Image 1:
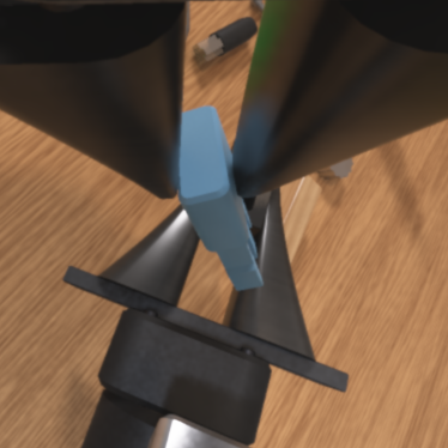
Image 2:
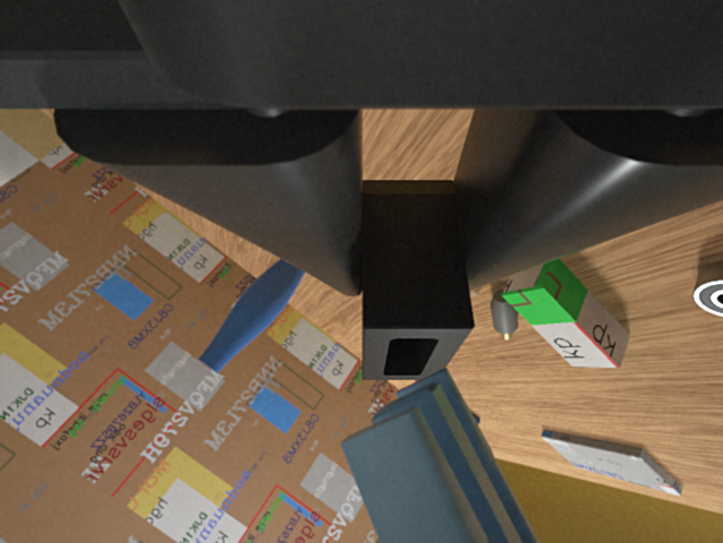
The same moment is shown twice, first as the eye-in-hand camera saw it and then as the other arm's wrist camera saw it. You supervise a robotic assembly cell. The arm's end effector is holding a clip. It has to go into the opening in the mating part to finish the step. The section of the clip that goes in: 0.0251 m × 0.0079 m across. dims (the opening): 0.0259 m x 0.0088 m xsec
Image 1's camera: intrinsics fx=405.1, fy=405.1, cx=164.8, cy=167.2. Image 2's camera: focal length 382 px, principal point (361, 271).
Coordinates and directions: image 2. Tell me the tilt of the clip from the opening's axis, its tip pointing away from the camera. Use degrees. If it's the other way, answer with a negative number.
-18
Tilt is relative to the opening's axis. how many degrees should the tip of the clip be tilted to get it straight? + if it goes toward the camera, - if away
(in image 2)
-18°
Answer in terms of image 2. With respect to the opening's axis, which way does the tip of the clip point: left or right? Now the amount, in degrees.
Left, 24°
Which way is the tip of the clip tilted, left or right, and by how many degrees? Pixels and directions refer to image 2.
Left, 24 degrees
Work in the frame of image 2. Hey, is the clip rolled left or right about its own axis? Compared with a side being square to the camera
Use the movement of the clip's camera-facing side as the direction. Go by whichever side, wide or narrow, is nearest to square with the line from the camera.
Left
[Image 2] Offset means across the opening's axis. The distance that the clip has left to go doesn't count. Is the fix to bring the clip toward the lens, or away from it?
Away from the lens, 31 mm.
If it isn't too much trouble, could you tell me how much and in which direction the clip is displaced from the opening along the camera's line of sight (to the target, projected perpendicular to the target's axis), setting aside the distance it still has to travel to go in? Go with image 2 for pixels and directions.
31 mm toward the camera
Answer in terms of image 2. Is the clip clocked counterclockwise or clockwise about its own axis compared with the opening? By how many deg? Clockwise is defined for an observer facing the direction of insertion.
Counterclockwise, 26°
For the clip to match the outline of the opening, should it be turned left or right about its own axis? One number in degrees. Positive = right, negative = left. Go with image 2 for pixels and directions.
+26
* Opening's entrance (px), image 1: (250, 174)
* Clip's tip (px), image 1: (243, 254)
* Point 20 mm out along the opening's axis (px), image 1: (261, 154)
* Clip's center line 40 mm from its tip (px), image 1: (207, 171)
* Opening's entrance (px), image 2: (407, 359)
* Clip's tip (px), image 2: (404, 397)
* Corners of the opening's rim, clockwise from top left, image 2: (389, 338), (440, 338), (420, 375), (382, 375)
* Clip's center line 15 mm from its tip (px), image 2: (468, 528)
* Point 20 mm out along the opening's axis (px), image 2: (414, 470)
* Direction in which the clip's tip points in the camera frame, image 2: [-0.44, -0.87, 0.22]
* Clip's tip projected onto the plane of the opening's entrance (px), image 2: (398, 294)
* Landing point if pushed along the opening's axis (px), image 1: (236, 259)
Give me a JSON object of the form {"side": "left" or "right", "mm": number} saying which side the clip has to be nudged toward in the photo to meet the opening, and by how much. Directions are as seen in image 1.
{"side": "right", "mm": 6}
